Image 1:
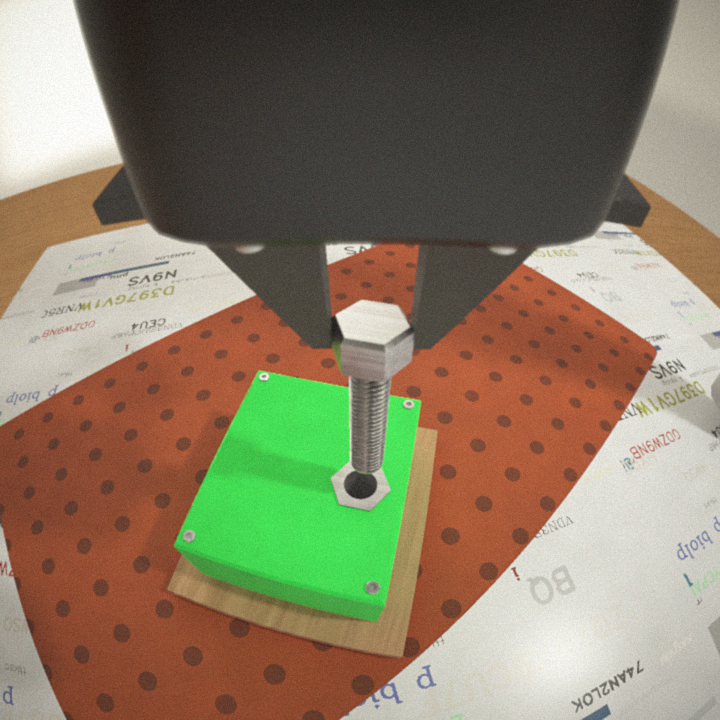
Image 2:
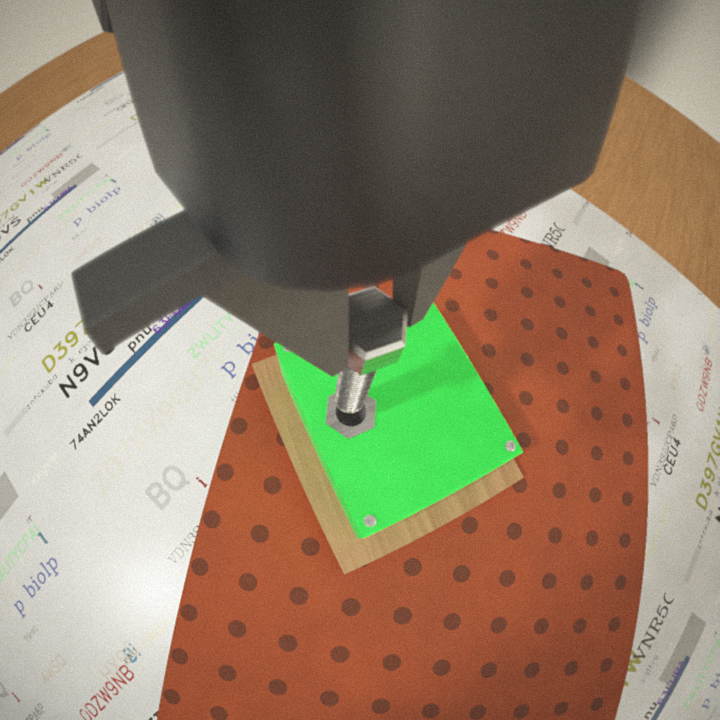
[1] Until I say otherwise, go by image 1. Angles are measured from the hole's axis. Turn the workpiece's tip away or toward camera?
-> away

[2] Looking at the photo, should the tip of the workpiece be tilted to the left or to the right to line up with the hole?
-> To the left.

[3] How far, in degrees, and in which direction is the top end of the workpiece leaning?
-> 2° to the left

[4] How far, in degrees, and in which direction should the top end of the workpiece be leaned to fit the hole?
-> 2° to the right

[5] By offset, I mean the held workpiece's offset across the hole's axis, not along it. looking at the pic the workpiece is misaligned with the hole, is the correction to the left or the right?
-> to the left

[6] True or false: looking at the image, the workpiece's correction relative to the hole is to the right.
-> False
